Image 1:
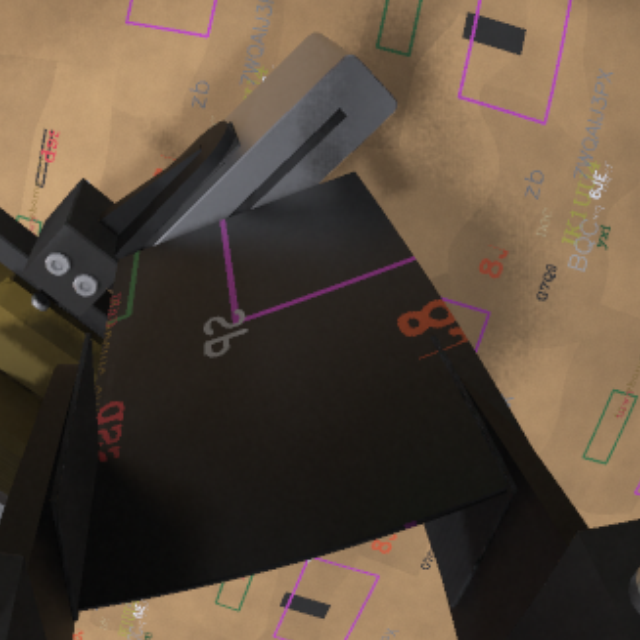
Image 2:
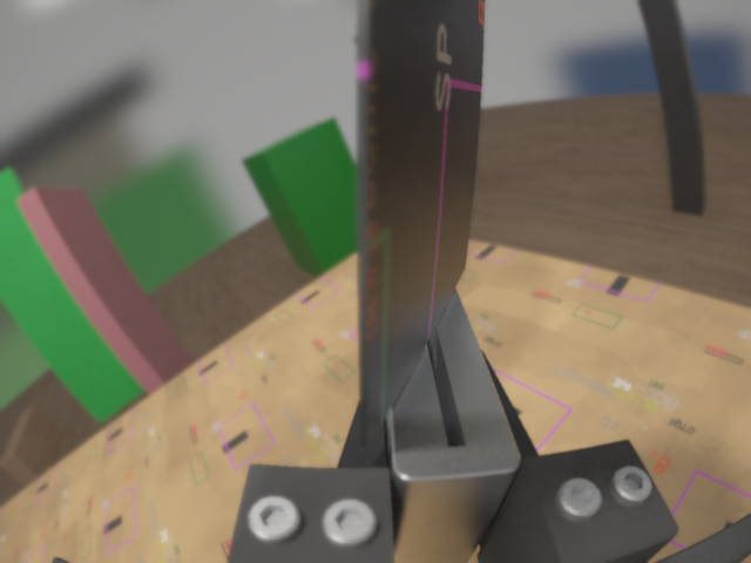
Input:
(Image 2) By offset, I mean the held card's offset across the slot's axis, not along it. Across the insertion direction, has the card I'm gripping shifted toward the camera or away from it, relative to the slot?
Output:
It has shifted toward the camera.
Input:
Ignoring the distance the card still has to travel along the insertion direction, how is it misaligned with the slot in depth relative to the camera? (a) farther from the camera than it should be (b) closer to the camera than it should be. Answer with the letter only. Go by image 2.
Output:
b
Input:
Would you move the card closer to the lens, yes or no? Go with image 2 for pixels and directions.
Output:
No
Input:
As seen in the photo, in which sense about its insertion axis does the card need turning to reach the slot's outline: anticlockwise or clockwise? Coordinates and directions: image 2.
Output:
anticlockwise
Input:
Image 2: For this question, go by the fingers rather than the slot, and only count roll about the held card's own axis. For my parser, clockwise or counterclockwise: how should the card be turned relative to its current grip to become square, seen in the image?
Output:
clockwise
